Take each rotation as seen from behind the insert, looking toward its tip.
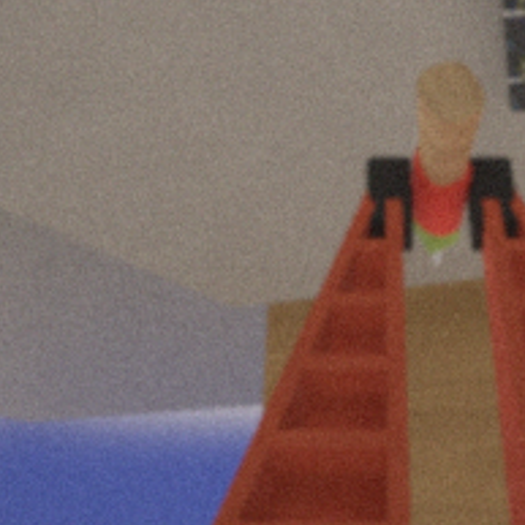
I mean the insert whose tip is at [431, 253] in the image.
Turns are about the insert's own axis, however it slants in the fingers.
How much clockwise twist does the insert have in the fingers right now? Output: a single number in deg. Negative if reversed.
-27
